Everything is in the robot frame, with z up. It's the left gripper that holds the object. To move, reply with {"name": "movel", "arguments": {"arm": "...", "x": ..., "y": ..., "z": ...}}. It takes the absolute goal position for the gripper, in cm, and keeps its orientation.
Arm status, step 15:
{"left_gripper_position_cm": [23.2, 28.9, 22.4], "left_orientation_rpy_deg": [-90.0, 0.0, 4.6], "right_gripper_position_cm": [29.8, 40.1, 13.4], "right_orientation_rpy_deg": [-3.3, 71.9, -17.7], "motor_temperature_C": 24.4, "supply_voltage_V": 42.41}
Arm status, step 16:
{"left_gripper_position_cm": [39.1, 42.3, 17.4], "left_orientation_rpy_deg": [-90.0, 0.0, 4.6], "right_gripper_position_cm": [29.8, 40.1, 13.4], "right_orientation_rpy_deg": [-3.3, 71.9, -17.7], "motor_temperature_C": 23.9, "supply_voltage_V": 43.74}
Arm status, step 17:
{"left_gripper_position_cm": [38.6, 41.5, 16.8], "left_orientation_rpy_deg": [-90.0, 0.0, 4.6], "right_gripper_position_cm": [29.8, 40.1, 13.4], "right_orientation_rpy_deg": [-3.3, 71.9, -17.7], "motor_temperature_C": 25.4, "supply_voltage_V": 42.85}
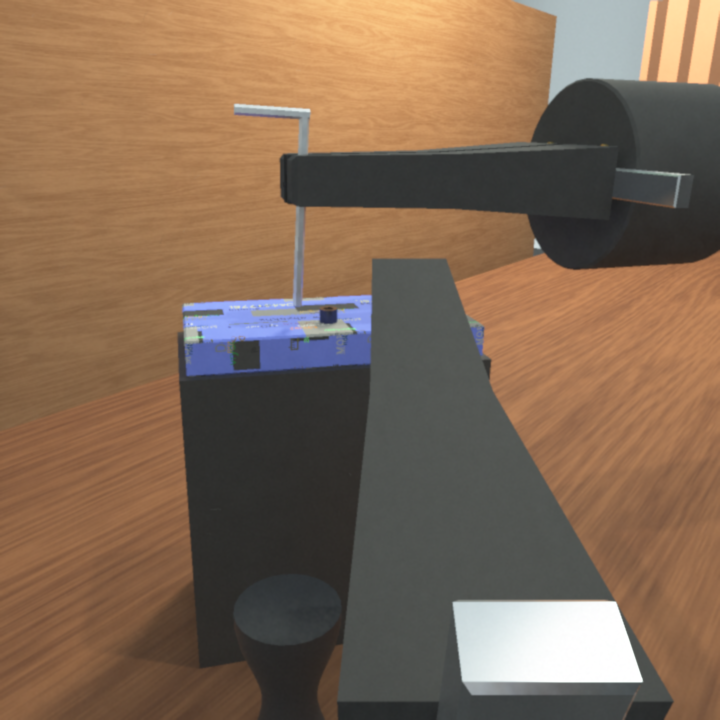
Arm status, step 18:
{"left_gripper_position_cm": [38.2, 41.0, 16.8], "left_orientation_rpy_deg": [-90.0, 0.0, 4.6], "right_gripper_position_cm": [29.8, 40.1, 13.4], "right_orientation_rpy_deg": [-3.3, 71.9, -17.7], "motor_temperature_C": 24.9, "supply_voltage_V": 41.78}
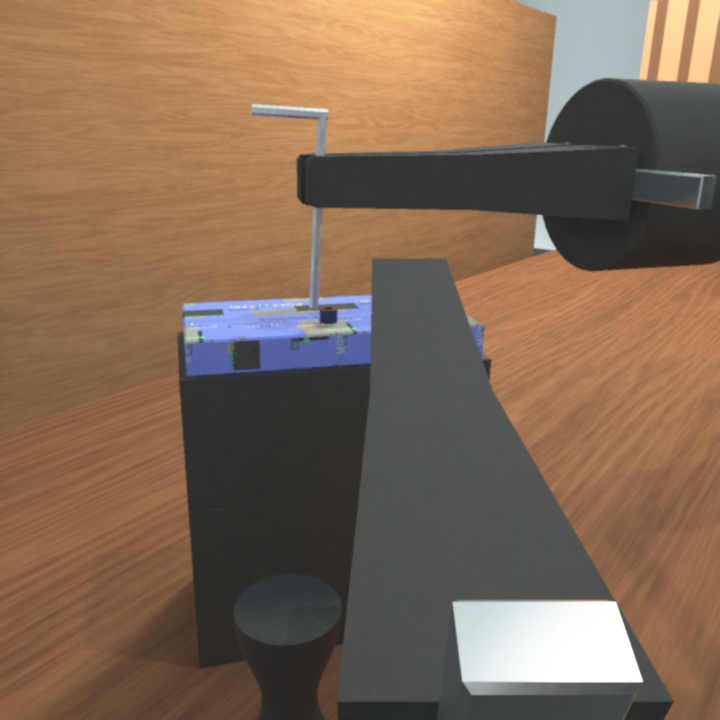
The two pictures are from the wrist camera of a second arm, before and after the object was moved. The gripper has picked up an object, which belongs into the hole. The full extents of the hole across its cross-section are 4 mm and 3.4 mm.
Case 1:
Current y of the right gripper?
40.1
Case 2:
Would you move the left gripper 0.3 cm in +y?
{"name": "movel", "arguments": {"arm": "left", "x": 38.2, "y": 41.3, "z": 16.8}}
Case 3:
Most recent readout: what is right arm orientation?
[-3.3, 71.9, -17.7]
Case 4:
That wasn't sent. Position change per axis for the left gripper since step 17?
[-0.4, -0.5, 0.0]
